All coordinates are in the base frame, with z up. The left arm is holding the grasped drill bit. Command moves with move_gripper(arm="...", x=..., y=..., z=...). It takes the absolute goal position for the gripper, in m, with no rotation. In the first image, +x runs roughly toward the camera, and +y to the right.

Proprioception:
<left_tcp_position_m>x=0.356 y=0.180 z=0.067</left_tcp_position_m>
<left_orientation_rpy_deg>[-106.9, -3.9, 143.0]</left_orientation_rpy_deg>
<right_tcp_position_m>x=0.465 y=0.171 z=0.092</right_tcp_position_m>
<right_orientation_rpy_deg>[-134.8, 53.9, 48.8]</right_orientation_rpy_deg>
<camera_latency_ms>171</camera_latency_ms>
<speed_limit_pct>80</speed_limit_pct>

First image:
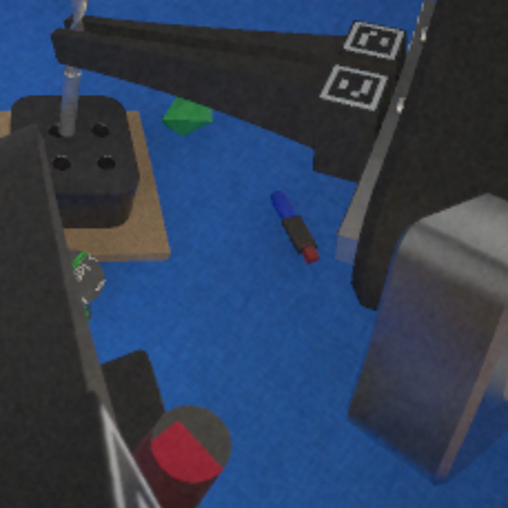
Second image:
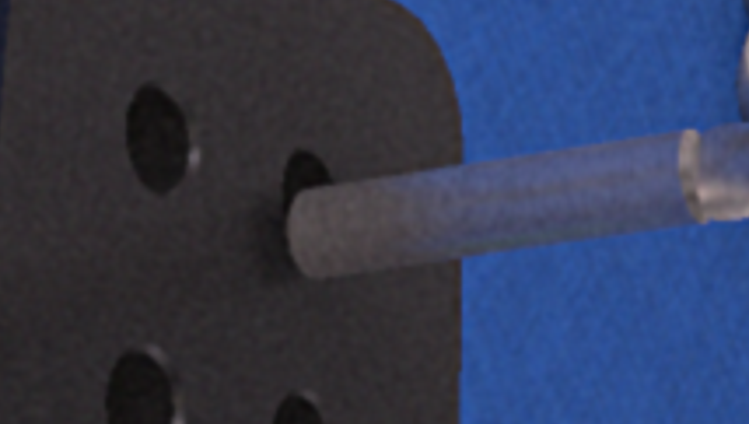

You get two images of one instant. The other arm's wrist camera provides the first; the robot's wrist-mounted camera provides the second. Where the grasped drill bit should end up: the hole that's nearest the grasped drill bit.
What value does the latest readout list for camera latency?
171 ms
